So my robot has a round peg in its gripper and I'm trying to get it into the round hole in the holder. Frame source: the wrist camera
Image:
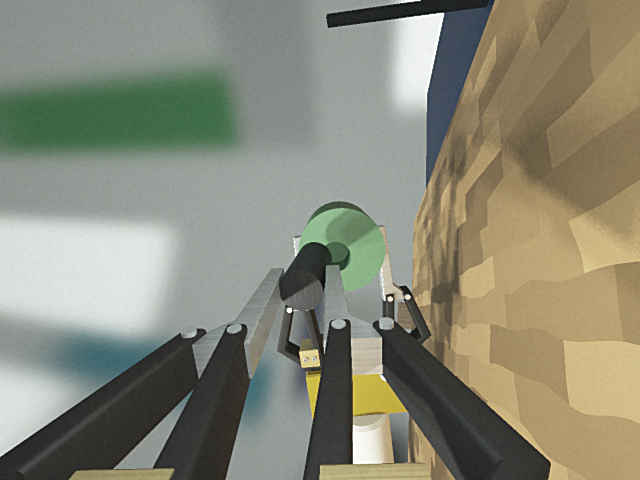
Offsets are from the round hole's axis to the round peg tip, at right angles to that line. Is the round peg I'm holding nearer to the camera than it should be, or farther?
It's nearer than it should be.
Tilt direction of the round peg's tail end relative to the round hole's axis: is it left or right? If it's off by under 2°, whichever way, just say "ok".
Left
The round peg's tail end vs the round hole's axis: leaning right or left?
Left
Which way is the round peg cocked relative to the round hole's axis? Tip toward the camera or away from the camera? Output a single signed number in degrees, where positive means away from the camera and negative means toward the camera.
-4
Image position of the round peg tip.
(314, 258)
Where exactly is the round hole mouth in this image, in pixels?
(335, 256)
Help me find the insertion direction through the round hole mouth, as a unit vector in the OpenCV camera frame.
[0.03, -0.21, 0.98]
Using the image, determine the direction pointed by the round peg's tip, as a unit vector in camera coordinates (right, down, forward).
[0.13, -0.27, 0.95]
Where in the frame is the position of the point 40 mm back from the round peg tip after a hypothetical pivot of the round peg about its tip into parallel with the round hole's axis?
(310, 281)
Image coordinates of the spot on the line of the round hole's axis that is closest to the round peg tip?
(336, 265)
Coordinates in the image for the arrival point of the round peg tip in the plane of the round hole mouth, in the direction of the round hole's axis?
(316, 250)
